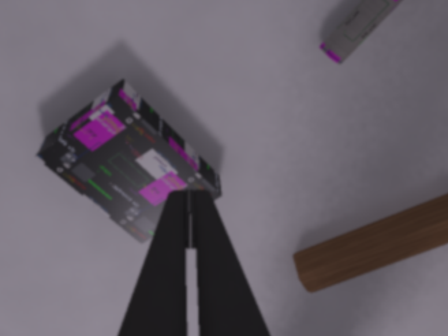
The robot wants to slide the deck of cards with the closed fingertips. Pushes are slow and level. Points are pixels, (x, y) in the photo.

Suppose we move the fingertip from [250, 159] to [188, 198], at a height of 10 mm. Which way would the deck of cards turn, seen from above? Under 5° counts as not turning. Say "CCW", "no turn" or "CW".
CW
